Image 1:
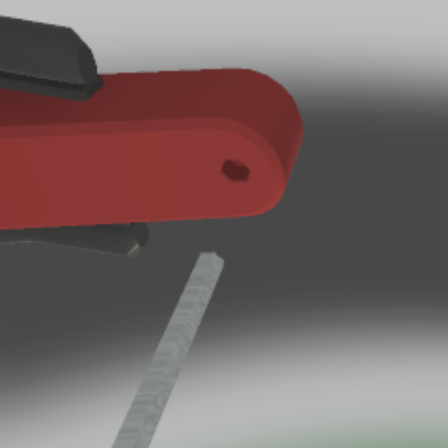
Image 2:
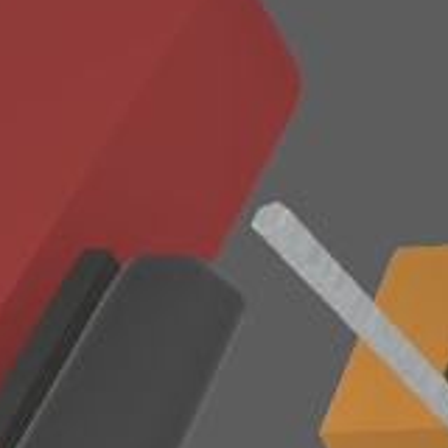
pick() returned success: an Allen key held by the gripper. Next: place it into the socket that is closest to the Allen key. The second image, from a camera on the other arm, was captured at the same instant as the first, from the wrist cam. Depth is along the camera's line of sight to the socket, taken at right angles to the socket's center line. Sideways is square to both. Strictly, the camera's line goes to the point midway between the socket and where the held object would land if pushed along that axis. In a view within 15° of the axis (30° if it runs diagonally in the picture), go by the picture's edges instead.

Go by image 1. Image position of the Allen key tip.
(211, 261)
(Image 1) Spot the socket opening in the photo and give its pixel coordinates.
(234, 171)
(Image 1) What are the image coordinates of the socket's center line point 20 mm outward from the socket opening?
(196, 256)
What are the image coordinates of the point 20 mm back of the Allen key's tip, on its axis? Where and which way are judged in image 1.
(169, 358)
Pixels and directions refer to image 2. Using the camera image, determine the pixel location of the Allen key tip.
(269, 216)
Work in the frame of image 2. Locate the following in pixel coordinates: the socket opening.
(206, 101)
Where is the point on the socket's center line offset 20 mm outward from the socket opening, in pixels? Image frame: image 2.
(299, 236)
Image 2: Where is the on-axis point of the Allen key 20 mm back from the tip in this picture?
(362, 315)
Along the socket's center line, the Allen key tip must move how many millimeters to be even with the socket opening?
18.1 mm
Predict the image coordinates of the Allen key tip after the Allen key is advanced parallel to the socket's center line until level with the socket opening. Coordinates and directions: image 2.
(181, 92)
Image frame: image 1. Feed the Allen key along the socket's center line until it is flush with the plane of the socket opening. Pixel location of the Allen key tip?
(244, 184)
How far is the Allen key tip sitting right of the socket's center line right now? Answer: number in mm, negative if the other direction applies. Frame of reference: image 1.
1.8
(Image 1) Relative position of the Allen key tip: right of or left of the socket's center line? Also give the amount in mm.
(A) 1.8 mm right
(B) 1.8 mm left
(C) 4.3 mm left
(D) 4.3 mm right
A
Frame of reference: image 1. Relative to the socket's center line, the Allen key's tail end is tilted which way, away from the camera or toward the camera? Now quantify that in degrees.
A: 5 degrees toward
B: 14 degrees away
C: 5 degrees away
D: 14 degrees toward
A
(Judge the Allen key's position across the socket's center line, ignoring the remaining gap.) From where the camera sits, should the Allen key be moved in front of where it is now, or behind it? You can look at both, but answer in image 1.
in front
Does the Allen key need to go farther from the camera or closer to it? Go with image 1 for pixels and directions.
Closer to the camera, by 1.6 mm.
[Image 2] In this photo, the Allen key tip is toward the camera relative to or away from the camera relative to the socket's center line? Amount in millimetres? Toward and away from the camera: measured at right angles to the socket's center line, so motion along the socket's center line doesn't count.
away, 2.2 mm
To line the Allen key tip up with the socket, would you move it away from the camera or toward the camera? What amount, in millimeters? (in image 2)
toward, 2.2 mm
